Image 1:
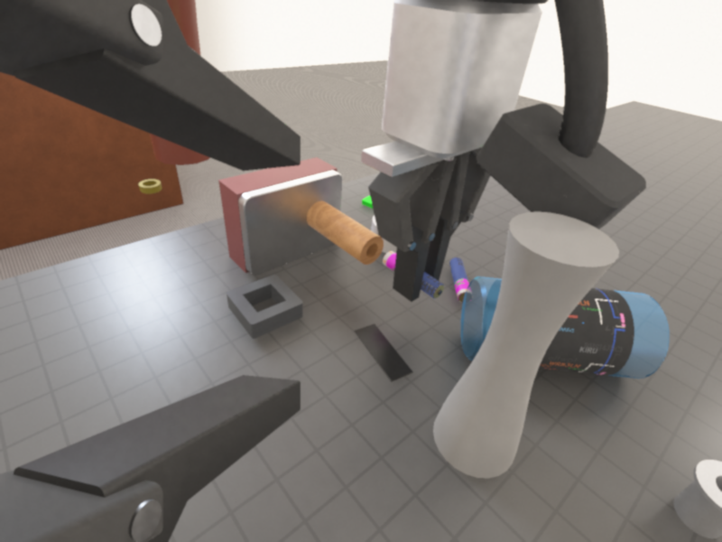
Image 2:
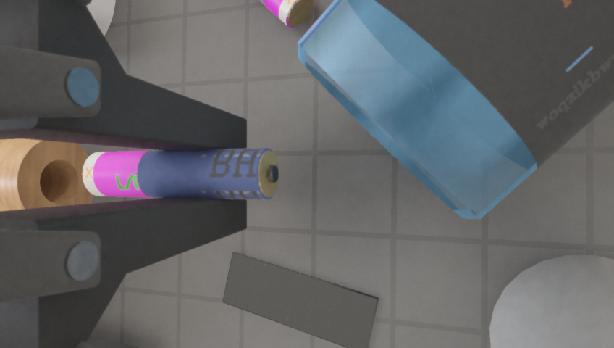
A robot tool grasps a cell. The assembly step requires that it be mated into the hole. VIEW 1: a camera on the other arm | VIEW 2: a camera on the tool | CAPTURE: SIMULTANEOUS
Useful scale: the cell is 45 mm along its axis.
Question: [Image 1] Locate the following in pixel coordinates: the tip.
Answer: (387, 257)

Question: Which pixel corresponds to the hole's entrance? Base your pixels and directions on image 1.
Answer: (372, 250)

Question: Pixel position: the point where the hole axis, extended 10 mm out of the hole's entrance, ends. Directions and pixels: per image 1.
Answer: (382, 257)

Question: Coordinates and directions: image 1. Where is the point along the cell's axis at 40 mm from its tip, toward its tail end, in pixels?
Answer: (433, 288)

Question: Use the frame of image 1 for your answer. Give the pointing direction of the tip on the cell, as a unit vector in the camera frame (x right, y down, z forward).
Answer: [-0.66, -0.49, 0.58]

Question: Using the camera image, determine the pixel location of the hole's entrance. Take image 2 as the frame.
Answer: (60, 181)

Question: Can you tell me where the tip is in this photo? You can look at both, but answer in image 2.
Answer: (99, 174)

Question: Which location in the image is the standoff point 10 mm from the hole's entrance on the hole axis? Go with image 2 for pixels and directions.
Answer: (91, 182)

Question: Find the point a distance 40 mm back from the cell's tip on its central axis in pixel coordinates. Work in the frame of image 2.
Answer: (251, 173)

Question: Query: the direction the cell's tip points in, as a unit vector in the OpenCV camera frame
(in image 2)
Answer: [-0.94, 0.00, 0.34]

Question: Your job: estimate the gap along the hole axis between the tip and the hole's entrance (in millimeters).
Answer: 13 mm

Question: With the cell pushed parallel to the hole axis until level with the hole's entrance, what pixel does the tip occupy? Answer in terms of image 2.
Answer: (57, 174)

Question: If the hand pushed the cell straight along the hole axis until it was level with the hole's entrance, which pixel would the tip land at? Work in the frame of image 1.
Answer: (374, 248)

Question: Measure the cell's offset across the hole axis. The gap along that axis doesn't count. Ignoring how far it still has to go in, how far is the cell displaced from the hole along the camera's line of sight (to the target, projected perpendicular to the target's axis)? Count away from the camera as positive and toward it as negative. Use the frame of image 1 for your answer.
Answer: +1 mm

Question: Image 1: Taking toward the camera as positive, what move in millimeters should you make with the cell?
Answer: 1 mm
